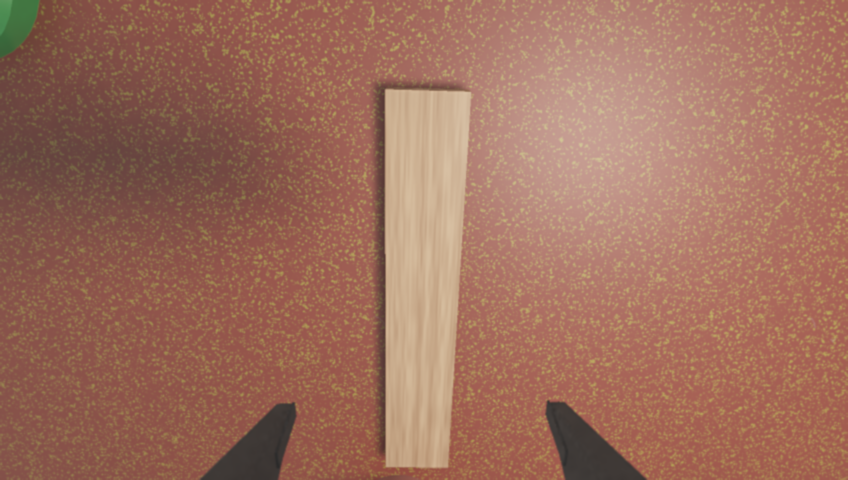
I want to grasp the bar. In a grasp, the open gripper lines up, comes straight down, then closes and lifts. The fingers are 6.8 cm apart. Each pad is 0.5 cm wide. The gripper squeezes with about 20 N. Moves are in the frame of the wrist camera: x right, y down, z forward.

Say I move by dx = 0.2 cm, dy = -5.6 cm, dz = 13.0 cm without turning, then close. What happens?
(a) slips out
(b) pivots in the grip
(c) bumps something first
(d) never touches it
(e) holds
d

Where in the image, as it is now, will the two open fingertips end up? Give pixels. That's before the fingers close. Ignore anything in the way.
(363, 221) and (489, 221)

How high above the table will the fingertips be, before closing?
2.2 cm
